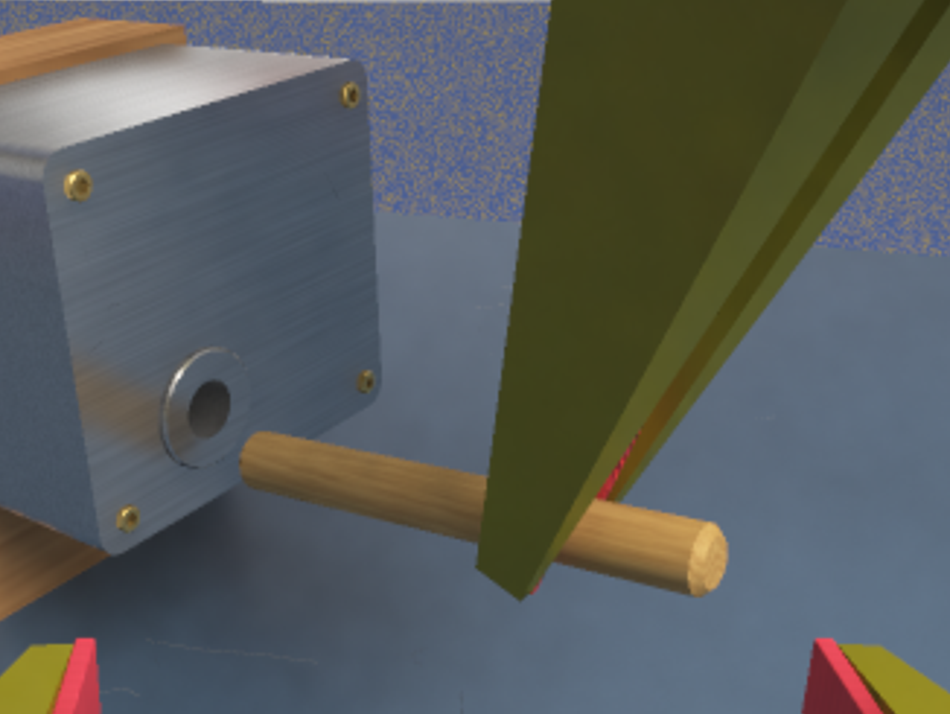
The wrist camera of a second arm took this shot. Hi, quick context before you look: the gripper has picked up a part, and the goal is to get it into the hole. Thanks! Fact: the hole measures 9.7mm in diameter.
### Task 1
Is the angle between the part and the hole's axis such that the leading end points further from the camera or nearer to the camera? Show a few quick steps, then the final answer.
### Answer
If it were straight, the part would be seen about 51° from end-on
It's seen about 48° from end-on
Its rear end leans 51 - 48 = 3° nearer to the camera, so its leading end points further from the camera
=> further
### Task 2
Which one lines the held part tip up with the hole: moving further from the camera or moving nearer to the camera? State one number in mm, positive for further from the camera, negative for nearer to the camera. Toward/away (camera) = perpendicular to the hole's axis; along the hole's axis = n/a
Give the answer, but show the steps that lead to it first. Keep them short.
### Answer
Leading end at (254, 458), hole at (209, 409)
Gap along the axis ≈ 7.5 mm
Pushed straight in, it lands at (220, 447)
Its miss has a component of 21.3 px further from the camera
Scale that way ≈ 4.08 px/mm
Offset = 21.3 / 4.08 = 5.2 mm
=> -5.2
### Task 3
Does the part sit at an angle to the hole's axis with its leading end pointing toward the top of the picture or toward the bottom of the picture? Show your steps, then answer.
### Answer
Leading end at (254, 458)
50 mm back along its center line: (524, 519)
If it were straight, that would be at (525, 548)
The difference has a component of 27.3 px toward the top of the picture
At about 7.37 px/mm, that's 27.3 / 7.37 = 3.7 mm
Its rear end leans asin(3.7 / 50) = 4° that way, so its leading end points toward the bottom of the picture
=> down
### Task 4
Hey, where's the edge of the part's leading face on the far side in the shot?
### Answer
(267, 462)
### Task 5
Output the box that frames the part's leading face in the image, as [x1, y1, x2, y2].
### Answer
[239, 437, 268, 479]
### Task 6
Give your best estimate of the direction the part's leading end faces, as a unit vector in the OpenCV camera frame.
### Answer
[-0.76, -0.16, 0.63]
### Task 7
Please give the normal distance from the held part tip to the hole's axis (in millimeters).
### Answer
7.5 mm
